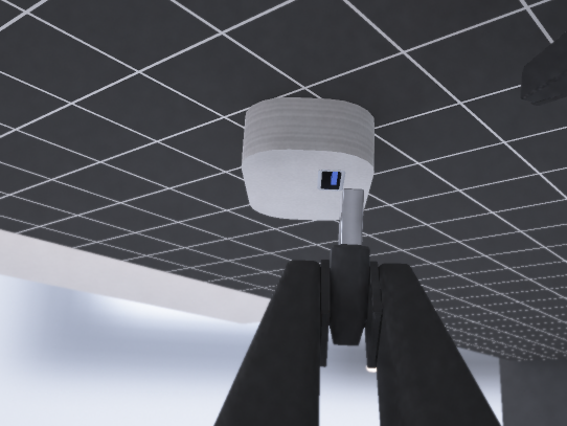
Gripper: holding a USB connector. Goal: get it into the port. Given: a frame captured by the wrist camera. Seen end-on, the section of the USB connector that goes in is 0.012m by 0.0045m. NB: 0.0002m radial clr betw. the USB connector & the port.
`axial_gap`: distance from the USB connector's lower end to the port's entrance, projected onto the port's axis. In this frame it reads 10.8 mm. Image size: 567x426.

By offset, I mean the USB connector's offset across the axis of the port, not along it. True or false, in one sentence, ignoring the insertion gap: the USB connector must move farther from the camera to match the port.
True, it must move farther from the camera.
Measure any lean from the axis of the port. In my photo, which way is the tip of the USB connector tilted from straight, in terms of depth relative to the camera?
Toward the camera
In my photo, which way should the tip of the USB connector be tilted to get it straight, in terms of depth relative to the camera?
Away from the camera
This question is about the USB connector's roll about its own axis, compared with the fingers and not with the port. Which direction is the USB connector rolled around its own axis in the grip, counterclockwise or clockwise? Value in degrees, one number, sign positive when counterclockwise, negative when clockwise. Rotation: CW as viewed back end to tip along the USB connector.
0.1
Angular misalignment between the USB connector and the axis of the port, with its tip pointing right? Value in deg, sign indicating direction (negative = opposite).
1.2
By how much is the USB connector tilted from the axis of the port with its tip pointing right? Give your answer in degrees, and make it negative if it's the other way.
1.2
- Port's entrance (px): [330, 180]
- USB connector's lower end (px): [351, 193]
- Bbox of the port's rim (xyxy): [320, 170, 341, 189]
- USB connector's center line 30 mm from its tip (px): [345, 332]
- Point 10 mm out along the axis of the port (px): [329, 218]
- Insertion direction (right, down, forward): [0.03, -0.95, 0.32]
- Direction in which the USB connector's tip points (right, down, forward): [0.05, -0.99, 0.14]
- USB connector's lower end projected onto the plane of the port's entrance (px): [352, 148]
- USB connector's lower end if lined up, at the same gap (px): [329, 221]
